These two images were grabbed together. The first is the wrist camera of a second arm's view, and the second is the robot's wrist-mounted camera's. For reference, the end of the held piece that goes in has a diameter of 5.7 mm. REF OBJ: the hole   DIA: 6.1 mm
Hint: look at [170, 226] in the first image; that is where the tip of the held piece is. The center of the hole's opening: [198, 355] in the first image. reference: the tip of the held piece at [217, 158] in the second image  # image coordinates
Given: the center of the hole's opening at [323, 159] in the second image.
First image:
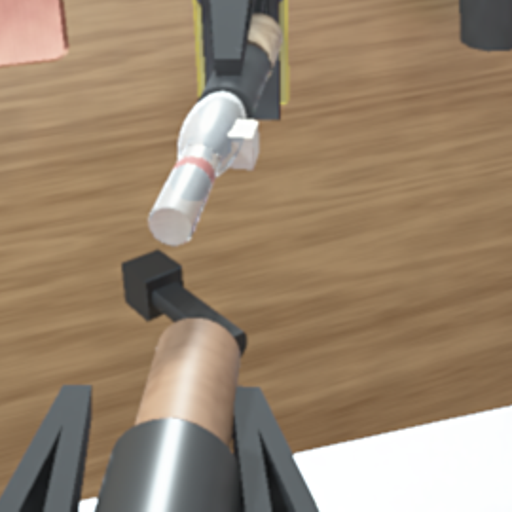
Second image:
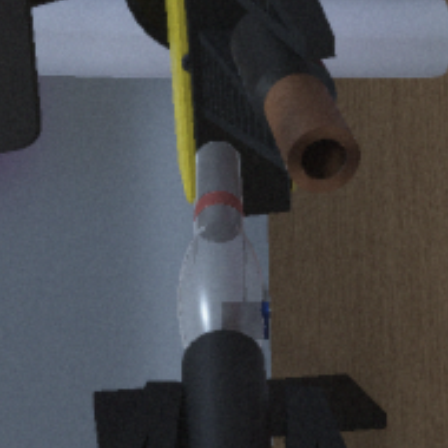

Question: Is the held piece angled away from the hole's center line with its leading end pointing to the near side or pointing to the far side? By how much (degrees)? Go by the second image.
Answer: 3.8 degrees to the near side
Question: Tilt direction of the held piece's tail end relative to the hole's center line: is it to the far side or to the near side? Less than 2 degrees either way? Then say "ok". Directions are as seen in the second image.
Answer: Far side
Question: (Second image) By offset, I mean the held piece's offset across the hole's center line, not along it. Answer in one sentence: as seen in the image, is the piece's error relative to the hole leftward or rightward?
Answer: Its error is leftward.
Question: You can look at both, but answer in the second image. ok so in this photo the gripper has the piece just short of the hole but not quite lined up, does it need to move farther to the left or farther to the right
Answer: farther to the right
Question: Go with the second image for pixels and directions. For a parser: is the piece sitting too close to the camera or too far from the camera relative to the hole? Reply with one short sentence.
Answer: It is too close to the camera.
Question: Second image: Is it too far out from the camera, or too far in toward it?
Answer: Too far in toward the camera, 8 mm.
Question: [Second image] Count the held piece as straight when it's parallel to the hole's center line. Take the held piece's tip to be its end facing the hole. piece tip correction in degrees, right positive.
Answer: -8.5
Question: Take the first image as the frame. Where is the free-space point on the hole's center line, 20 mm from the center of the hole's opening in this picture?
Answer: [215, 268]
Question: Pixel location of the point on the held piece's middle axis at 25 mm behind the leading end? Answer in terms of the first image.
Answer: [214, 132]
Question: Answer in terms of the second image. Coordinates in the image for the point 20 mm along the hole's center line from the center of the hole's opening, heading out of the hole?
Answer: [365, 247]
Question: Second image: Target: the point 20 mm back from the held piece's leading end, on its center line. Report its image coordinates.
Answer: [220, 269]
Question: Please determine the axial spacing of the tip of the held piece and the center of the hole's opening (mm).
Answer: 4
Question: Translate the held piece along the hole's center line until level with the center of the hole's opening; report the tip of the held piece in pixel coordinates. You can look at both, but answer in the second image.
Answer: [213, 143]
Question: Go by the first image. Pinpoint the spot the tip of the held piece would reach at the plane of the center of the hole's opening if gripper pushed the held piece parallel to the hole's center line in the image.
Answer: [165, 242]
